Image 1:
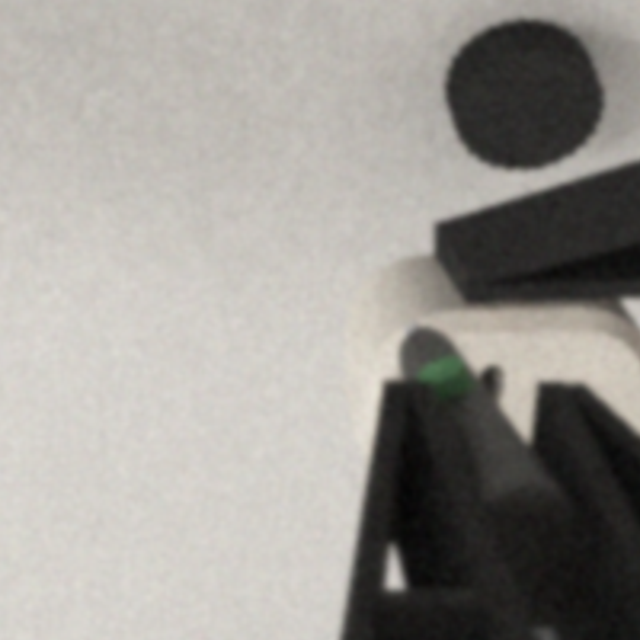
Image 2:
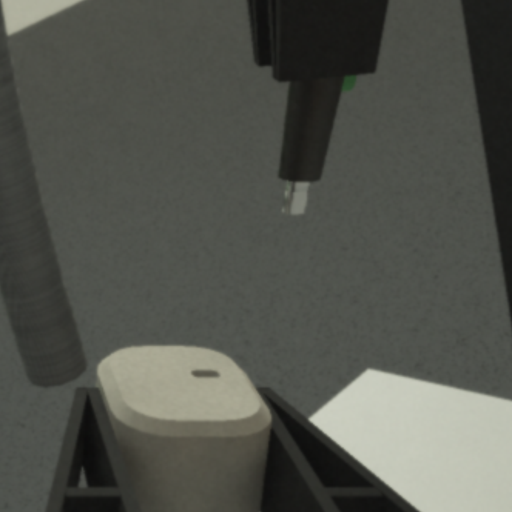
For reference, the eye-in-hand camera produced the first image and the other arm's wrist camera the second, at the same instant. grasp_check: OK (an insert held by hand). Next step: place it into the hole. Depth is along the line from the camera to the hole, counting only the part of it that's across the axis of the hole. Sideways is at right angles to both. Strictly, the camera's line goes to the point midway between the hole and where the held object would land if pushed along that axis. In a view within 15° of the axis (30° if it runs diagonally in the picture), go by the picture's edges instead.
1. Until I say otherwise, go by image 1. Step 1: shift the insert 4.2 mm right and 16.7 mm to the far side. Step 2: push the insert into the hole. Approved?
Not yet. Swing the insert's tail end 2° left, pivoting on its tip. Roll it 24° clockwise, as seen from its tail end. Then make that move, and push it straight in.
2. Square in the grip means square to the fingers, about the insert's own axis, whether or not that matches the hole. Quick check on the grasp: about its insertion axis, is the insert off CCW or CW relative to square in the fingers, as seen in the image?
CCW
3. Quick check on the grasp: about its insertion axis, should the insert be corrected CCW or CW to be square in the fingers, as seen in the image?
CW
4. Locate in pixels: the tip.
[417, 341]
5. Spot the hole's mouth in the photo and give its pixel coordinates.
[493, 386]
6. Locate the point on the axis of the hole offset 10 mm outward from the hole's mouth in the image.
[516, 433]
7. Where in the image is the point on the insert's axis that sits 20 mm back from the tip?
[471, 438]
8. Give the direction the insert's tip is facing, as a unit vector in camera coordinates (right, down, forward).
[-0.01, -0.22, 0.98]
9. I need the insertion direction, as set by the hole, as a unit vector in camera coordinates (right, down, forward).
[0.01, -0.26, 0.96]
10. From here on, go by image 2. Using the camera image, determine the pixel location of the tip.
[293, 212]
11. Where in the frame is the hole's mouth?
[205, 373]
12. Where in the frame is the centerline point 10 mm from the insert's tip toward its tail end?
[304, 146]
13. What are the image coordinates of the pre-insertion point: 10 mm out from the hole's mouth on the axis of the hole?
[212, 309]
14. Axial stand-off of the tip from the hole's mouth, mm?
21.0 mm
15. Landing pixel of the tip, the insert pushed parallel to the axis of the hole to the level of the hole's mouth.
[277, 343]
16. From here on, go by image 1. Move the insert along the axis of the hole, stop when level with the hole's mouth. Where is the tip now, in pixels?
[377, 249]
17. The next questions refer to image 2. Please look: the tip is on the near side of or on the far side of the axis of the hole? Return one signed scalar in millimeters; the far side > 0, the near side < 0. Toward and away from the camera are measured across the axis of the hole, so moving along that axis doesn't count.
14.3
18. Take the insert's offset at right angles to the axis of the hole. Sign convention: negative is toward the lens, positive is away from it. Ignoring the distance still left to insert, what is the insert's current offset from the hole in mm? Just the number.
14.3
